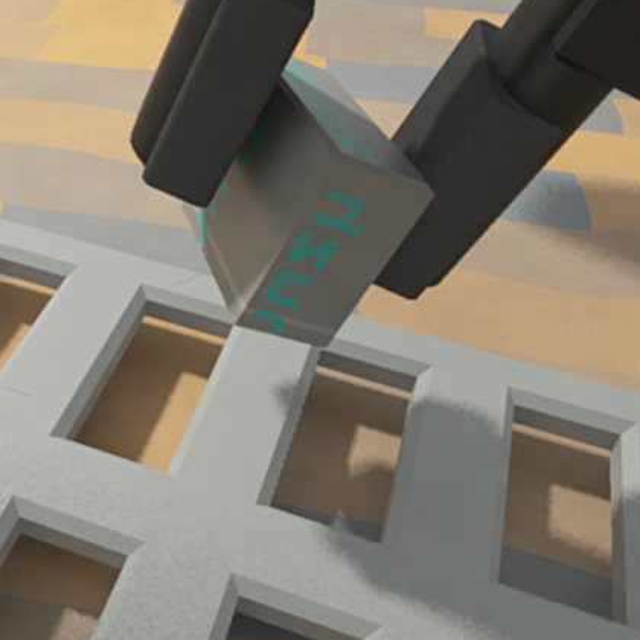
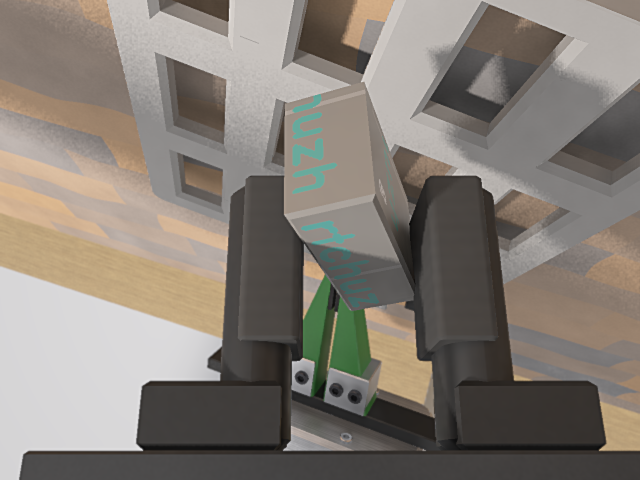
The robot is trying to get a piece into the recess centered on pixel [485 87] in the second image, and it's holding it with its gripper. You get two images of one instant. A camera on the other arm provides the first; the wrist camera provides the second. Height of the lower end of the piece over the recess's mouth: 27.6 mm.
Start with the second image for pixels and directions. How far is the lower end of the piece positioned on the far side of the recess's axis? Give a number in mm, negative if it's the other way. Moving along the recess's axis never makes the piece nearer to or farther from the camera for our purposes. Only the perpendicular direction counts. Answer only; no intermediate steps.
-3.4
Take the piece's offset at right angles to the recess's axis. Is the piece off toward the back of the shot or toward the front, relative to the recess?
Toward the front
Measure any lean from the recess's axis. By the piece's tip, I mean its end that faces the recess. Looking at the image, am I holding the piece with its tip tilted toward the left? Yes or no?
Yes
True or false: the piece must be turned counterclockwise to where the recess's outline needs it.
False
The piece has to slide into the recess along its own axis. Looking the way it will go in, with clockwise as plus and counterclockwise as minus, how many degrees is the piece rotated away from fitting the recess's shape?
-31°
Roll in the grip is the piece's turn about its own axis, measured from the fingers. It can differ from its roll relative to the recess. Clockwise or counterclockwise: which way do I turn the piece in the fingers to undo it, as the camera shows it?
clockwise
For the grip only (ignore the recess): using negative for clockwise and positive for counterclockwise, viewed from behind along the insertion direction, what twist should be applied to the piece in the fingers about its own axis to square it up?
-19°
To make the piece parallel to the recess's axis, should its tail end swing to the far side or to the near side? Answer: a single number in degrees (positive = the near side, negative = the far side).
-12
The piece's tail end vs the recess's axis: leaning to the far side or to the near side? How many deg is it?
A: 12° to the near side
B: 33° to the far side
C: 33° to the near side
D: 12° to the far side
A
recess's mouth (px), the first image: (351, 429)
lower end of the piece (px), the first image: (241, 264)
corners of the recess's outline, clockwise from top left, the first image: (323, 341), (421, 369), (386, 537), (270, 499)
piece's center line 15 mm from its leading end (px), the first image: (291, 179)
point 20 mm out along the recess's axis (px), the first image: (382, 342)
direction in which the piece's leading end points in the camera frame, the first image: [-0.40, 0.73, 0.56]
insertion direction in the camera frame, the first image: [-0.04, 0.70, 0.71]
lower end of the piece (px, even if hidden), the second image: (352, 153)
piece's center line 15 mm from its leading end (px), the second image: (356, 212)
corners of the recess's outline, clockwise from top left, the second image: (487, 11), (573, 46), (484, 143), (419, 118)
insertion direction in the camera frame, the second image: [0.31, -0.88, 0.36]
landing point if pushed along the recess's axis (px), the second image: (388, 50)
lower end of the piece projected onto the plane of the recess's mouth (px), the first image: (218, 390)
